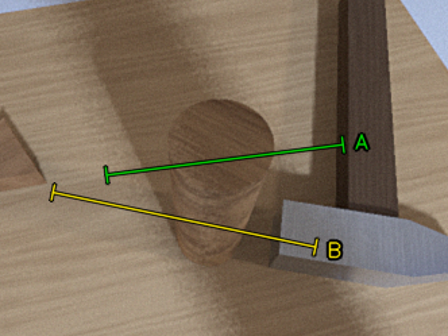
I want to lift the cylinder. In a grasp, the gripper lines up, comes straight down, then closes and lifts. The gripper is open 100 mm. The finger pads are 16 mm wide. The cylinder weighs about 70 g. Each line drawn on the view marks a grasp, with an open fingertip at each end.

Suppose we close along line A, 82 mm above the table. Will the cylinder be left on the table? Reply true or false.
false
